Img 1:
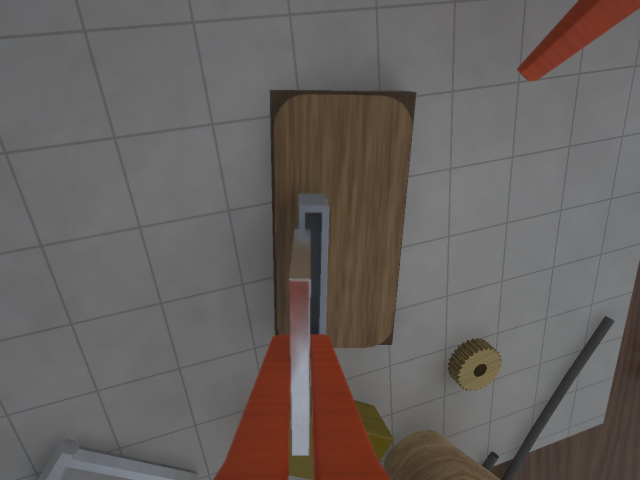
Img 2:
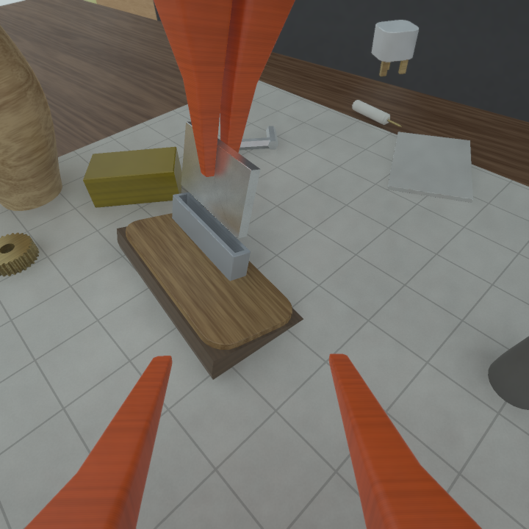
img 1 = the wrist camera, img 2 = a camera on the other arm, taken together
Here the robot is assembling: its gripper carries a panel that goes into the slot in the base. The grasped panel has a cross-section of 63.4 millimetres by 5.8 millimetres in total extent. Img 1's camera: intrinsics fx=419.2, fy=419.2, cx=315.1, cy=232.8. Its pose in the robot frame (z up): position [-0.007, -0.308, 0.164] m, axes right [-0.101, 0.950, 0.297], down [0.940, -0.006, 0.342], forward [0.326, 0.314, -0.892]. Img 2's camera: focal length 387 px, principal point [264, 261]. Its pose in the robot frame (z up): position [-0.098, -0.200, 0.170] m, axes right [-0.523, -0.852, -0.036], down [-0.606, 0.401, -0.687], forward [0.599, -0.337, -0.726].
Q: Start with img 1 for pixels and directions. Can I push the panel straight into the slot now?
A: No. Shift the panel 3.9 mm right and 4.2 mm toward the camera. Then slide it straight in.
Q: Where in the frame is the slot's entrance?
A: [312, 290]
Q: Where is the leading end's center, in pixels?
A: [302, 306]
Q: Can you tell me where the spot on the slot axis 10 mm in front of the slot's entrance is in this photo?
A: [313, 303]
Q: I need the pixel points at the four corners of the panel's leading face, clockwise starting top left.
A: [294, 229], [310, 229], [309, 373], [295, 373]
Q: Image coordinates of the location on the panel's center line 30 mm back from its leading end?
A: [300, 355]
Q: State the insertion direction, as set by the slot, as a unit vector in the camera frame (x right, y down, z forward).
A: [-0.03, -0.35, 0.93]
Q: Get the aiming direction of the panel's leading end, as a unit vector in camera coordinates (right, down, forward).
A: [-0.01, -0.35, 0.94]
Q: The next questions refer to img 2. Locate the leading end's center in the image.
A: [211, 208]
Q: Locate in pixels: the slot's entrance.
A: [209, 220]
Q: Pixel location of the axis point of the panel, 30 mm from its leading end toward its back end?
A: [218, 160]
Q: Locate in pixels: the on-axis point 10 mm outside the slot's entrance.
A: [210, 206]
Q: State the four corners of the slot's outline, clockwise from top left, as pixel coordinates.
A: [178, 195], [187, 194], [244, 250], [235, 252]
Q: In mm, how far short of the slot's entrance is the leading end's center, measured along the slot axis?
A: 4.9 mm
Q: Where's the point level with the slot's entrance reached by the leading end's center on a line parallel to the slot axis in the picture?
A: [210, 215]
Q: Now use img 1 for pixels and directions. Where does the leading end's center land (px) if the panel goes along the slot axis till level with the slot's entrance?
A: [302, 300]
